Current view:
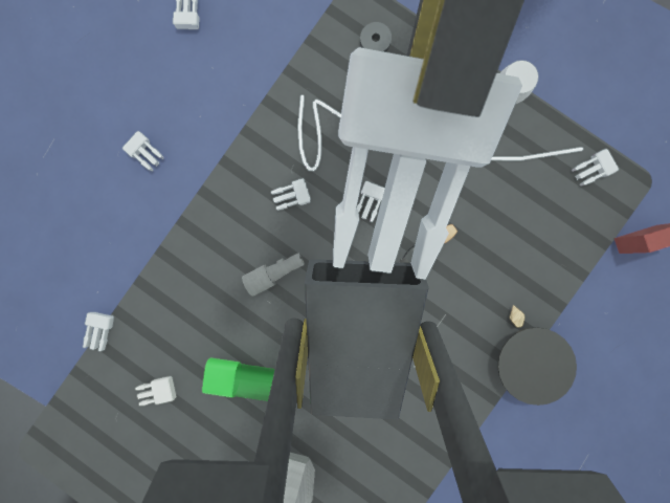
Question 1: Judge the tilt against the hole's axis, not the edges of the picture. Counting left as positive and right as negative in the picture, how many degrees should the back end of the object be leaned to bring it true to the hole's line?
8°
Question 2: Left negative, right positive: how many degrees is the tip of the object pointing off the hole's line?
-8°
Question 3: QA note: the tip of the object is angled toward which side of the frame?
Left
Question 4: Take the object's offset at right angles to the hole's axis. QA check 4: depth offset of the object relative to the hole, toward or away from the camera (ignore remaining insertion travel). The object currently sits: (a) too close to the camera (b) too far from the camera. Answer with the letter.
b
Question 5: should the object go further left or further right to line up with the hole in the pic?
further left
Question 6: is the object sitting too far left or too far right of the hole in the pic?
too far right
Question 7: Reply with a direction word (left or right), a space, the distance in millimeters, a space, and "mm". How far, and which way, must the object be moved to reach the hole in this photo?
left 2.8 mm
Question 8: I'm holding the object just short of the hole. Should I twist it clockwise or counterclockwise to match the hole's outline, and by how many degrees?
Clockwise, 2 degrees.
